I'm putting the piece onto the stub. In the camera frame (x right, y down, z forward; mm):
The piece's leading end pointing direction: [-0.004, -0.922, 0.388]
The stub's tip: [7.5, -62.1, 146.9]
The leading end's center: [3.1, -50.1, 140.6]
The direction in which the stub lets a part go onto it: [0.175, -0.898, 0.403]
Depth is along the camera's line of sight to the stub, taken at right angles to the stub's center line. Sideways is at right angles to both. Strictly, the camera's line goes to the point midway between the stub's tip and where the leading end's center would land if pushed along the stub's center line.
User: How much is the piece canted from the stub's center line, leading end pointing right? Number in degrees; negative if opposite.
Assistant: -10
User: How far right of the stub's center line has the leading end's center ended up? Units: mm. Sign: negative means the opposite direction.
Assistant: -2.0
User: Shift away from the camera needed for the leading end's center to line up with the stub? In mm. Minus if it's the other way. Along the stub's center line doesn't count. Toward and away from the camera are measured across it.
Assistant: +0.6
